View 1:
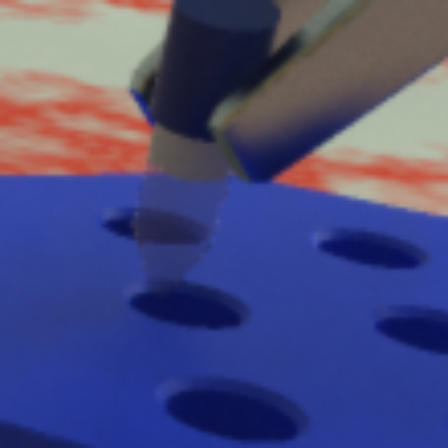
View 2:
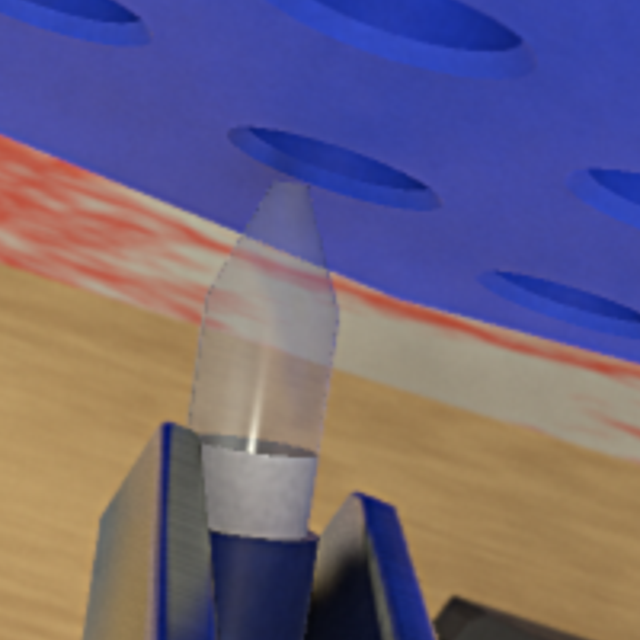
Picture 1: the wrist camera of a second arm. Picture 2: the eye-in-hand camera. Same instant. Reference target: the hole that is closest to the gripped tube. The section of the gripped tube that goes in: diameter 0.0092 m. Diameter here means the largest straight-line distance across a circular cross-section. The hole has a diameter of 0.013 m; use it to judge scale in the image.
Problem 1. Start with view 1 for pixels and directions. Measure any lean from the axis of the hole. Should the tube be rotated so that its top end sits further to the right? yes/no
no

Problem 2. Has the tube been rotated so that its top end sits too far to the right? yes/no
yes

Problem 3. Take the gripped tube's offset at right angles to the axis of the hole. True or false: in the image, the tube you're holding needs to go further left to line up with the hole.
False

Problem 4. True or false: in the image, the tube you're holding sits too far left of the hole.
True

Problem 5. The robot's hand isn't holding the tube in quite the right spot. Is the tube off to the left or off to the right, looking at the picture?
It's off to the left.

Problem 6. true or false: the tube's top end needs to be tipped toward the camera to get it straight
false

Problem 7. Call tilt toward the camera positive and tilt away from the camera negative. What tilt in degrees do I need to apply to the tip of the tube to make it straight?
+15°
